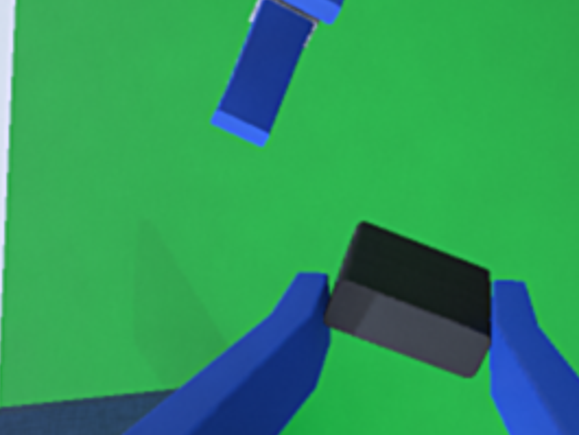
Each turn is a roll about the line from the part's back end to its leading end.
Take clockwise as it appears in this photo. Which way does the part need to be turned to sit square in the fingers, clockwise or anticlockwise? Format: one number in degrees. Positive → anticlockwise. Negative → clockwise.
+21.2
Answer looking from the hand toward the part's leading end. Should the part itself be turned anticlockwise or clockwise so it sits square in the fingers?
Anticlockwise
